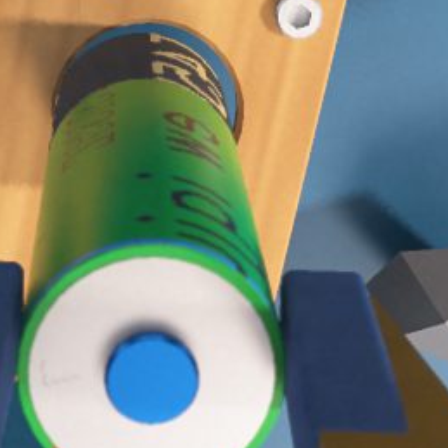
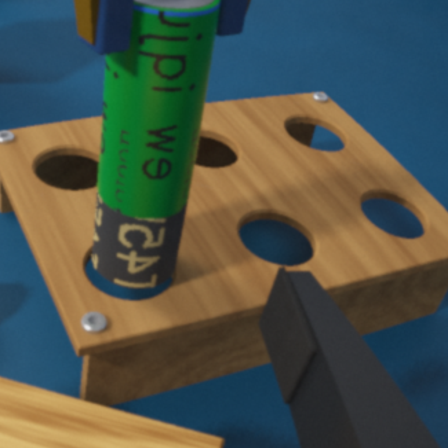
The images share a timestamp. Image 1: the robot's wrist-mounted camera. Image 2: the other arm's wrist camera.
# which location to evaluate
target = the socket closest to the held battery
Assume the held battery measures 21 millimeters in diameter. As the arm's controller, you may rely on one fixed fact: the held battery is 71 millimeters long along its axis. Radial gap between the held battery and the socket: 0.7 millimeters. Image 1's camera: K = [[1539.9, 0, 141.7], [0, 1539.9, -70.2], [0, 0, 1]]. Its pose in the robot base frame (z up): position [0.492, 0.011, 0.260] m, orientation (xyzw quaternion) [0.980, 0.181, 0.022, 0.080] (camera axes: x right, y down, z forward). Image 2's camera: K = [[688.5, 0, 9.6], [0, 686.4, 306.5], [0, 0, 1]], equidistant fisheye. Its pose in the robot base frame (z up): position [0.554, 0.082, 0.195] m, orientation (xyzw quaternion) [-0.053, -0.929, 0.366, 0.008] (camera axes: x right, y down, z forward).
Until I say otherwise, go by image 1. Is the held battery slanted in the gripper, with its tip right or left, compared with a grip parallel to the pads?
Left

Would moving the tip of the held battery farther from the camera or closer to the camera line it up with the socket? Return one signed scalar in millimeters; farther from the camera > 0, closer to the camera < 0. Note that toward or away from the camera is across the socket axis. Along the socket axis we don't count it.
0.2

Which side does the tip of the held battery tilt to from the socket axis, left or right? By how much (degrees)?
0°
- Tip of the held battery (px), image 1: [140, 115]
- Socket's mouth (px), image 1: [147, 112]
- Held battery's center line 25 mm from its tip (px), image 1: [143, 183]
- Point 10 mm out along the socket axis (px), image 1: [149, 136]
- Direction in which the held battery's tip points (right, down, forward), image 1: [-0.01, -0.17, 0.99]
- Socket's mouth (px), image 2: [129, 266]
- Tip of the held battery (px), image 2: [133, 259]
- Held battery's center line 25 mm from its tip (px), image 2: [144, 178]
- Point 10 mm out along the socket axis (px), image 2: [133, 236]
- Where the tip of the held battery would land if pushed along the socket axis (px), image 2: [133, 265]
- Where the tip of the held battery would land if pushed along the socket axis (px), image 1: [140, 111]
